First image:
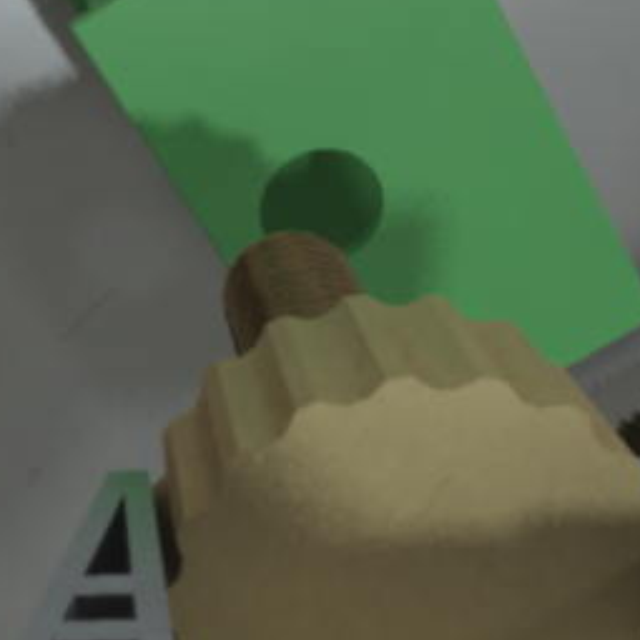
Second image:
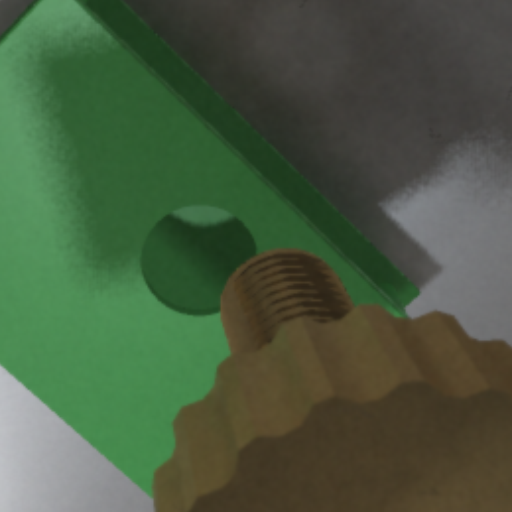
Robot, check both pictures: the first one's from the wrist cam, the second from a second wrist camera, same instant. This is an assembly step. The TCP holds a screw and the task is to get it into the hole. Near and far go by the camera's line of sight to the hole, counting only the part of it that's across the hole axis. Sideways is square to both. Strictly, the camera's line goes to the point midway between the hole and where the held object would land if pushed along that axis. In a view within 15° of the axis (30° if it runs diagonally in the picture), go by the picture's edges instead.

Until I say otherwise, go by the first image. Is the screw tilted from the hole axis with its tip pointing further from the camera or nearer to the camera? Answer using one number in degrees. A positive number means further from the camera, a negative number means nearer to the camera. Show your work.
If it were straight, the screw would be seen about 28° from end-on
It's seen about 24° from end-on
Its tail end leans 28 - 24 = 4° nearer to the camera, so its tip points further from the camera
Answer: 4
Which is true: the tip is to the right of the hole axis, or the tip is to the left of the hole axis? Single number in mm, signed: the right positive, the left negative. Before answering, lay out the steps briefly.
Tip at (287, 290), hole at (321, 208)
Gap along the axis ≈ 30.7 mm
Pushed straight in, it lands at (246, 214)
Its miss has a component of 67.4 px to the left
Scale that way ≈ 6.0 px/mm
Offset = 67.4 / 6.0 = 11.2 mm
Answer: -11.2
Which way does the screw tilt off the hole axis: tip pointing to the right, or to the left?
Right
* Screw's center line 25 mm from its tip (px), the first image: (318, 365)
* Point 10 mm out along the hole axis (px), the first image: (336, 230)
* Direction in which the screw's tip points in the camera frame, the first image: [-0.02, -0.33, 0.94]
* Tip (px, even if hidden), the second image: (282, 304)
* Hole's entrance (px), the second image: (199, 261)
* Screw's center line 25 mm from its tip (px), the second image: (310, 373)
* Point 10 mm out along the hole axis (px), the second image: (200, 280)
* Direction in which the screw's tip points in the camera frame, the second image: [-0.02, -0.33, 0.94]
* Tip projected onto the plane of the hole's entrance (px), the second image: (267, 242)
